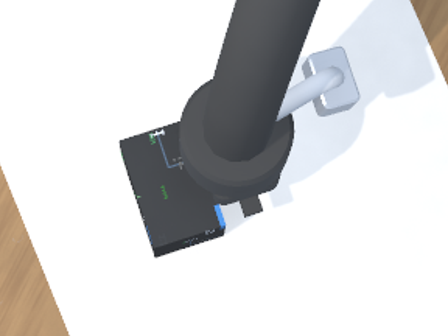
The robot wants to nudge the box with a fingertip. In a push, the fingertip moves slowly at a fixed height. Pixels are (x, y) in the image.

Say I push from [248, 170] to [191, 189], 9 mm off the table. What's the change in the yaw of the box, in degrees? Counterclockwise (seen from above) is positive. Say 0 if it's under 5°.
0
